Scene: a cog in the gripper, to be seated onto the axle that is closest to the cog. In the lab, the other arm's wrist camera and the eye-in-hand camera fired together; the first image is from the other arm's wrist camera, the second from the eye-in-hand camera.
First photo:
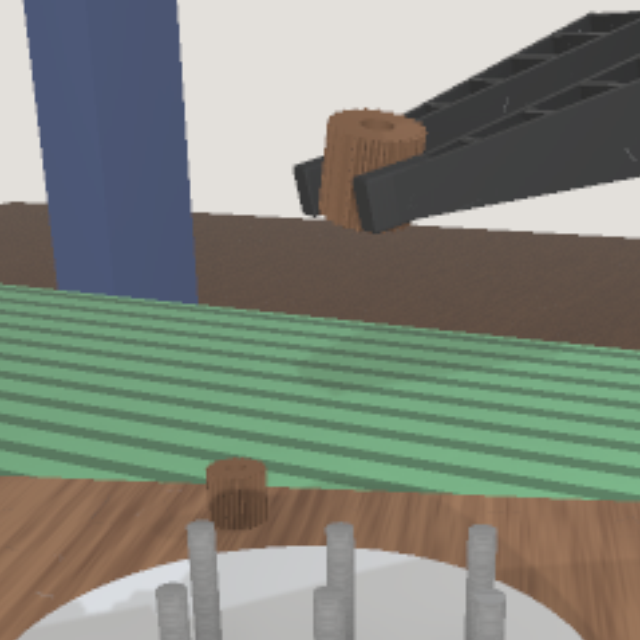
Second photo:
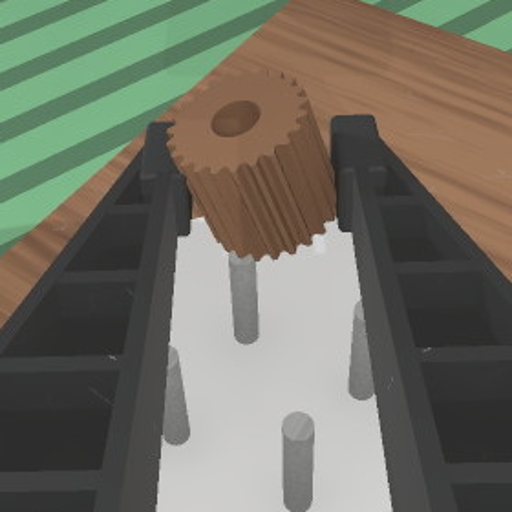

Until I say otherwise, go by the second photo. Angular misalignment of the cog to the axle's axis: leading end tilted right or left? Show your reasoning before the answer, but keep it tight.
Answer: Leading end at (275, 206)
20 mm back along its center line: (238, 124)
If it were straight, that would be at (273, 119)
The difference has a component of 35.0 px left
At about 6.4 px/mm, that's 35.0 / 6.4 = 5.5 mm
Its rear end leans asin(5.5 / 20) = 16° that way, so its leading end points right
Answer: Right

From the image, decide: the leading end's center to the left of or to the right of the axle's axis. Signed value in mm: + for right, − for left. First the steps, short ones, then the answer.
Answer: Leading end at (275, 206), axle at (298, 426)
Gap along the axis ≈ 84.0 mm
Pushed straight on, it lands at (279, 450)
Its miss has a component of 18.5 px left
Scale that way ≈ 4.22 px/mm
Offset = 18.5 / 4.22 = 4.4 mm
Answer: -4.4

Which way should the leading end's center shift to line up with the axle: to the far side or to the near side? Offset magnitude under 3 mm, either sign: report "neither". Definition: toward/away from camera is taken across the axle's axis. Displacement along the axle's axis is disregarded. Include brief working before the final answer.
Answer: The second photo: leading end at (275, 206), axle at (298, 426)
The first photo: leading end at (365, 213), axle at (339, 527)
Let g be the gap along the axis, d the offset away from the second photo's camera, and s the offset to the right in the second photo
s ≈ -4.4 mm
In the second photo it looks 36.0 mm out along the axis: 0.5 g + 0.87 d + 0.02 s = 36.0
In the first photo it looks 76.3 mm out along the axis: 0.92 g - 0.17 d + 0.37 s = 76.3
Solving: g = 83.5 mm, d = -6.5 mm
Answer: Far side
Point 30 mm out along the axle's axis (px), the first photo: (338, 424)
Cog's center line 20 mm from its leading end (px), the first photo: (376, 130)
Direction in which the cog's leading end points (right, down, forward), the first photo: [-0.10, 0.78, 0.62]
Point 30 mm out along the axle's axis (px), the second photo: (298, 355)
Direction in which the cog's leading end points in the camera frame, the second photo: [0.32, 0.67, 0.67]
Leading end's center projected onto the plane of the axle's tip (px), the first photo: (367, 529)

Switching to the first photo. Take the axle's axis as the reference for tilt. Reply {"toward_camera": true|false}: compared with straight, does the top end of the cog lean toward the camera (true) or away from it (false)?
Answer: {"toward_camera": true}
